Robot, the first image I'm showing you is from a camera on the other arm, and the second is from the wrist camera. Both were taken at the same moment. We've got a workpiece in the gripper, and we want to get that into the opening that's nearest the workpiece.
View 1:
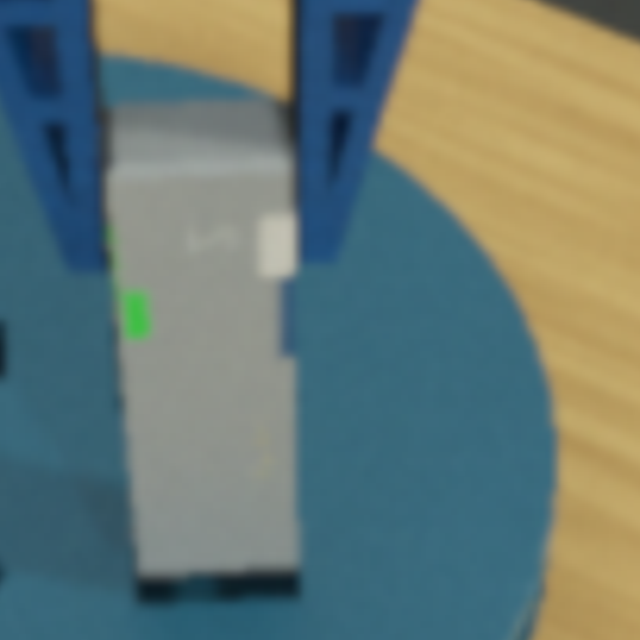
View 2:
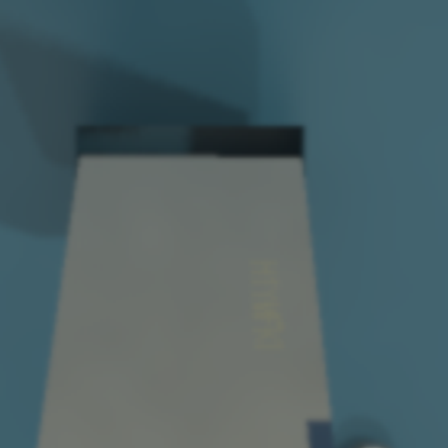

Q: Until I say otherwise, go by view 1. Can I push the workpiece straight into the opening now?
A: Yes. It's lined up and straight, so slide it straight in.
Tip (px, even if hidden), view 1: (216, 540)
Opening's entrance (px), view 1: (216, 562)
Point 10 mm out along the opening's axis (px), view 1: (215, 509)
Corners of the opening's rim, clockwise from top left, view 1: (133, 528), (295, 520), (302, 597), (136, 606)
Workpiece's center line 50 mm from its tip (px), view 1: (201, 238)
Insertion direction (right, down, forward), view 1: [-0.02, 0.61, 0.79]
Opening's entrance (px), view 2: (190, 193)
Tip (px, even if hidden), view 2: (190, 214)
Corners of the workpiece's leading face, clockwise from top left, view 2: (92, 163), (288, 164), (288, 265), (92, 264)
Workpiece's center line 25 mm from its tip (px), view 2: (188, 392)
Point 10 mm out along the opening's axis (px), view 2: (190, 254)
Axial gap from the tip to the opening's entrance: 4 mm
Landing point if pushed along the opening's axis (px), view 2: (190, 191)
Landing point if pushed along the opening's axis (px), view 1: (216, 561)
